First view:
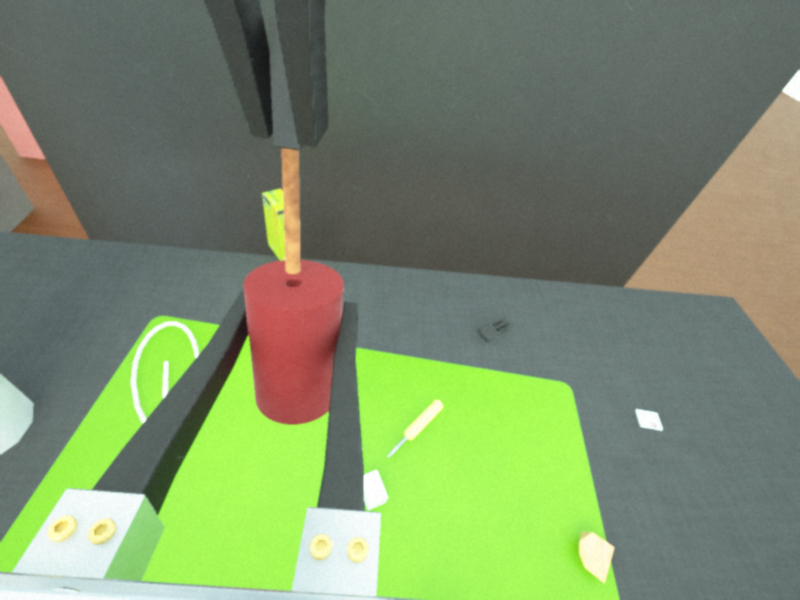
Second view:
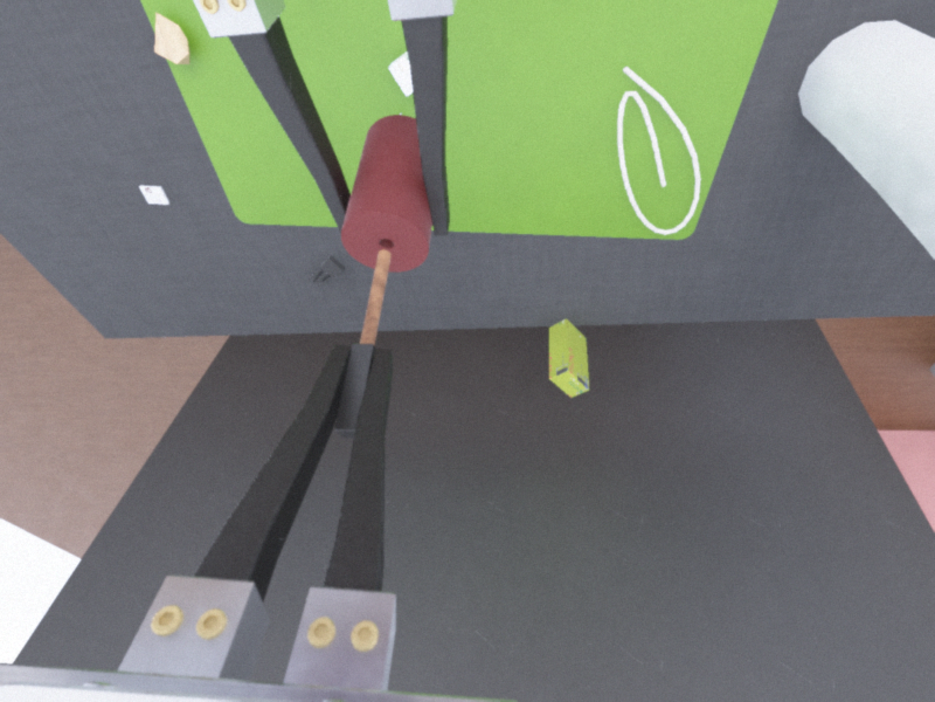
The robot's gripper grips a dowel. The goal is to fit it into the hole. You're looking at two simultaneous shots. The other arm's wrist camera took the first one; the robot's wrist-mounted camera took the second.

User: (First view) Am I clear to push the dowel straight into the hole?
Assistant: Yes. It's lined up and straight, so guide it straight in.
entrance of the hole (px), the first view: (293, 282)
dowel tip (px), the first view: (293, 270)
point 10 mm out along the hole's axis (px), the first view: (292, 257)
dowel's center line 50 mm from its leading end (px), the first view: (289, 114)
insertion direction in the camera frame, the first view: [-0.12, 0.83, 0.54]
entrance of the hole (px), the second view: (386, 244)
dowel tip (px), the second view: (384, 254)
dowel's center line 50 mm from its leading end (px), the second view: (362, 370)
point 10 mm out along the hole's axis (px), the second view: (382, 264)
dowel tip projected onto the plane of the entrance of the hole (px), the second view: (386, 244)
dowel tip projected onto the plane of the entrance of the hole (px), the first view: (293, 282)
